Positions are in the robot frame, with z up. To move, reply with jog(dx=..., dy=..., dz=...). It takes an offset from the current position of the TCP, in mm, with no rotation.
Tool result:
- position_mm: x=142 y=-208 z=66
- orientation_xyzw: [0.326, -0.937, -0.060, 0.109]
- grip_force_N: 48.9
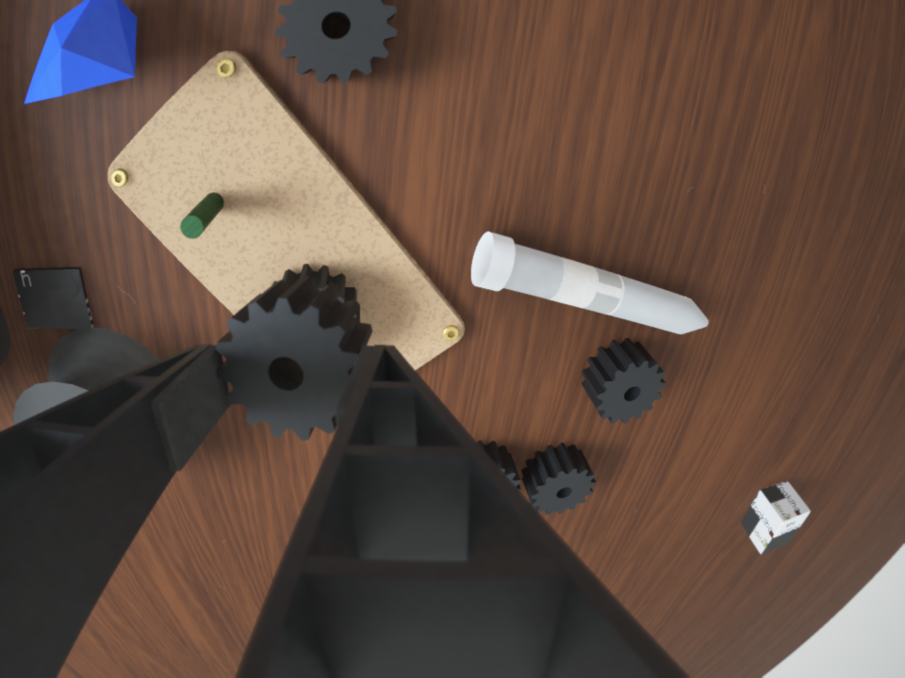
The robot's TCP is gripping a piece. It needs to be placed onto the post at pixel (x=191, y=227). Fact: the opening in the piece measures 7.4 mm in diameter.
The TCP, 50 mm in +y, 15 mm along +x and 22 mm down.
jog(dx=15, dy=50, dz=-22)

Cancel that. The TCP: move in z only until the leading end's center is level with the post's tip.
jog(dx=0, dy=0, dz=-26)
